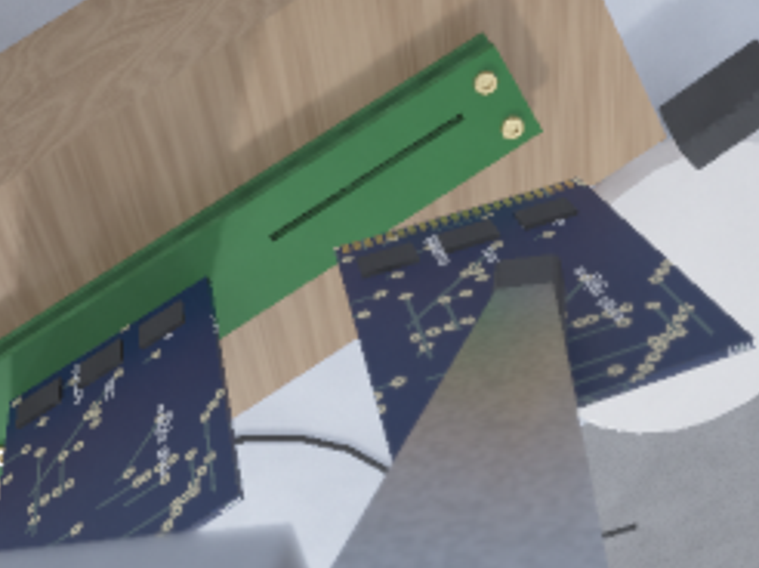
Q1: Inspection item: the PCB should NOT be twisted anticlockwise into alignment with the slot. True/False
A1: False

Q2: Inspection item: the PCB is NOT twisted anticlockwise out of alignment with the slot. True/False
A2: True

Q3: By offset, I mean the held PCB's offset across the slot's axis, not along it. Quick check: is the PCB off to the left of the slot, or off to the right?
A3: It's off to the right.

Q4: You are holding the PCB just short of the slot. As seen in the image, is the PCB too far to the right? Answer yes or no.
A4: Yes

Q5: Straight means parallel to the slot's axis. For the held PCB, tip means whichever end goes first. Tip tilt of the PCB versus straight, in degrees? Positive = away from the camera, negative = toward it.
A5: +11°

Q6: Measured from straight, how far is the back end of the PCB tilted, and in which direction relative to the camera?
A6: 11°, toward the camera

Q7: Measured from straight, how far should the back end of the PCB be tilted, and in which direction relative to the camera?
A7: 11°, away from the camera

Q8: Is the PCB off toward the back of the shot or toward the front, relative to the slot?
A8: Toward the front
